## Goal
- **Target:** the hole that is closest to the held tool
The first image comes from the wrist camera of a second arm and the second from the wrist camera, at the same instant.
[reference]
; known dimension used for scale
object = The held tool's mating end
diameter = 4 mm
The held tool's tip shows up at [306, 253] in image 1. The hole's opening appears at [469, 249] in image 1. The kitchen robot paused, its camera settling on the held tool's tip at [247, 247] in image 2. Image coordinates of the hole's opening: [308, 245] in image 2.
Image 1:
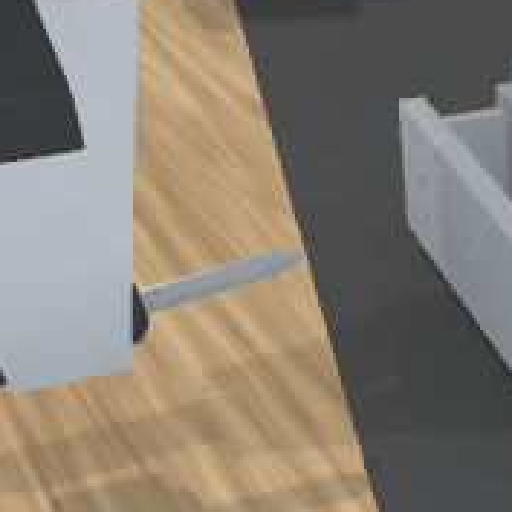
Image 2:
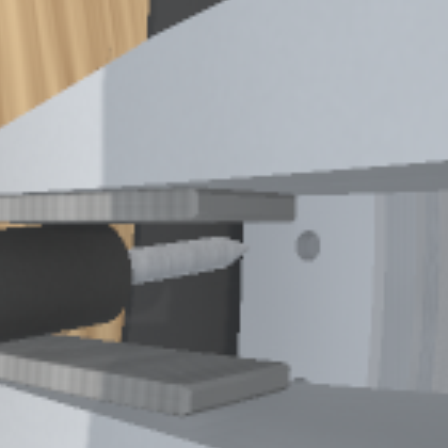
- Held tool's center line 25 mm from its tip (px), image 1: [152, 298]
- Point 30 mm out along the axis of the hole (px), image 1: [295, 285]
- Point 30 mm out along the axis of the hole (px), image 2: [205, 247]
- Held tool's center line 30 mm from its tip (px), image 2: [88, 273]
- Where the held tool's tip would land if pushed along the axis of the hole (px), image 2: [336, 246]
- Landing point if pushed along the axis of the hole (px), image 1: [468, 221]
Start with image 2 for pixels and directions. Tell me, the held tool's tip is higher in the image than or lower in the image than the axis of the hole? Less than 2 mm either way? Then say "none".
none
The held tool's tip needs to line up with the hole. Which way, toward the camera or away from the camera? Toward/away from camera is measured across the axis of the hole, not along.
Away
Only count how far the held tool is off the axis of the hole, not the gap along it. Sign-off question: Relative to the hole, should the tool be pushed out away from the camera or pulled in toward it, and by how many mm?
Out away from the camera, 5 mm
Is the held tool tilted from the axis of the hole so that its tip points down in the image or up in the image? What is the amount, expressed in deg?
Up, 5°
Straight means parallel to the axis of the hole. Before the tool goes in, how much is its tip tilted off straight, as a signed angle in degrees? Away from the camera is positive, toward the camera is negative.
-3°
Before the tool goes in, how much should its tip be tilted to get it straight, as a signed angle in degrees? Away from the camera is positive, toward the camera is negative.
+3°
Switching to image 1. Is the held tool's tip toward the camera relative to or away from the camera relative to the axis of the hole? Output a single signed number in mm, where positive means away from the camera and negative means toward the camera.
-3
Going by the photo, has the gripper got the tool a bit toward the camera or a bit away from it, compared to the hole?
A bit toward the camera, 3 mm.
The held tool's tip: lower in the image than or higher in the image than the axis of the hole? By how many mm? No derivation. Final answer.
Higher, 5 mm
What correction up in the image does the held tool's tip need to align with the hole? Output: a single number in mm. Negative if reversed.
-5
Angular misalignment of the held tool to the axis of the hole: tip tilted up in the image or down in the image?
Up
